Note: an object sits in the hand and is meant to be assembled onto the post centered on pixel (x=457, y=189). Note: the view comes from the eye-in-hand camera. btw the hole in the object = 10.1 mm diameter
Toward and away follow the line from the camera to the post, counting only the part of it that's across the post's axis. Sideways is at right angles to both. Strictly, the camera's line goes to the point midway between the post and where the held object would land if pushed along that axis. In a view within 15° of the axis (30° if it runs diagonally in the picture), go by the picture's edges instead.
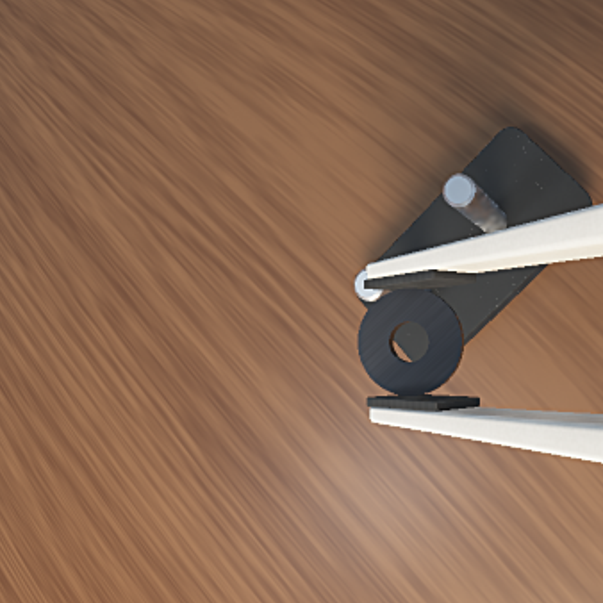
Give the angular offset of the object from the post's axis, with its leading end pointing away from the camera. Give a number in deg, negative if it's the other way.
5
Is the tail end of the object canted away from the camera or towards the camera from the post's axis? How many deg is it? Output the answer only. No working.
towards, 5°
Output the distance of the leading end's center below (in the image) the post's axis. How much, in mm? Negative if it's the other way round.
41.8
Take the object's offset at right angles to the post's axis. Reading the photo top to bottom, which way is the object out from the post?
Toward the bottom
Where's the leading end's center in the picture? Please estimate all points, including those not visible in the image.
(412, 342)
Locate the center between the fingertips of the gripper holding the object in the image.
(387, 342)
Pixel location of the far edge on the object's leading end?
(366, 320)
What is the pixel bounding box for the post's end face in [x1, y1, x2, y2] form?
[444, 176, 471, 203]
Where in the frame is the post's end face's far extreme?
(445, 185)
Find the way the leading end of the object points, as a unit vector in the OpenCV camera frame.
[0.48, -0.01, 0.88]
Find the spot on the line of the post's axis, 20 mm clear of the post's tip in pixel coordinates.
(437, 172)
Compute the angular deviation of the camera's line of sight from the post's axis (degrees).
19°
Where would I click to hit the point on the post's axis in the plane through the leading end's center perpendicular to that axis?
(440, 174)
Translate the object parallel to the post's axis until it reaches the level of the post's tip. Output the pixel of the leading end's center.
(432, 342)
